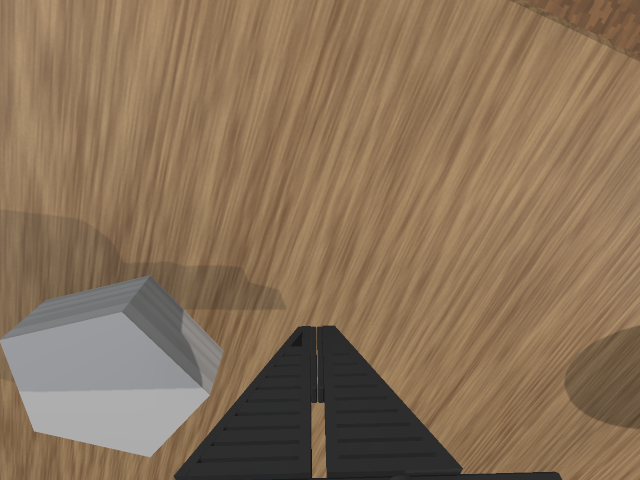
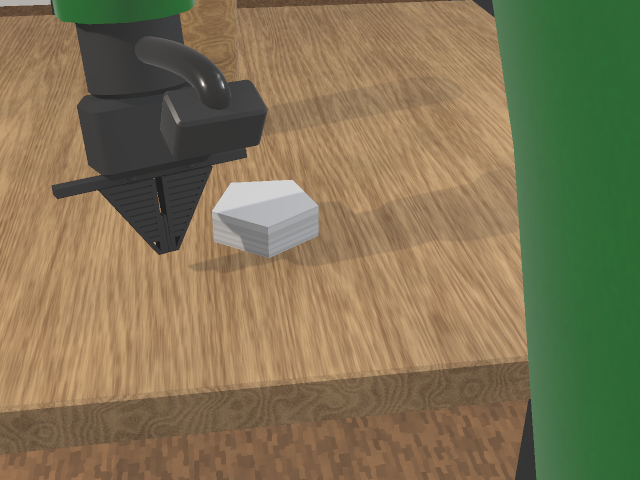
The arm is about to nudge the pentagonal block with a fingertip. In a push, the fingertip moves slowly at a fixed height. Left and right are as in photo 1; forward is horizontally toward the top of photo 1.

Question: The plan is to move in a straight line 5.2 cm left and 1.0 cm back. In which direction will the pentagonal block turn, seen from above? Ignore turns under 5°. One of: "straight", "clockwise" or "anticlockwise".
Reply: straight

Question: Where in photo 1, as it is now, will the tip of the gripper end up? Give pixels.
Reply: [169, 358]

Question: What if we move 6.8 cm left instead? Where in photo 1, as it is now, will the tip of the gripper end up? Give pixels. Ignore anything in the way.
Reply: [115, 336]

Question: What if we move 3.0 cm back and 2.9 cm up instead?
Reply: [318, 474]
